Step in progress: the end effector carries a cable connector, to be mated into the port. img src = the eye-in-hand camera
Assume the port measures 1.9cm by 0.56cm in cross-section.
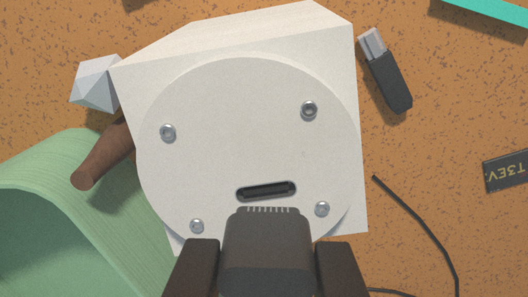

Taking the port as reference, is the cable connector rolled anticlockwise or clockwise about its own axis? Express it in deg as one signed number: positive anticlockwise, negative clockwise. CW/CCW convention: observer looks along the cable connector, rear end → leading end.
-11

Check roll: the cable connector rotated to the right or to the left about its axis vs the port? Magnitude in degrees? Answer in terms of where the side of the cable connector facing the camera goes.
right, 11 degrees
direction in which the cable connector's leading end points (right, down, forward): [0.02, -0.42, 0.91]
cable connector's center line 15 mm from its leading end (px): (267, 248)

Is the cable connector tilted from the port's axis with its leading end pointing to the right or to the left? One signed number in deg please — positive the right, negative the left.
0
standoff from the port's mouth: 12 mm
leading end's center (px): (268, 213)

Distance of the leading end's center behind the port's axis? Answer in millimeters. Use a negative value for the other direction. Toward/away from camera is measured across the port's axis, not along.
-1
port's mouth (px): (265, 192)
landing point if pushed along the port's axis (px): (268, 190)
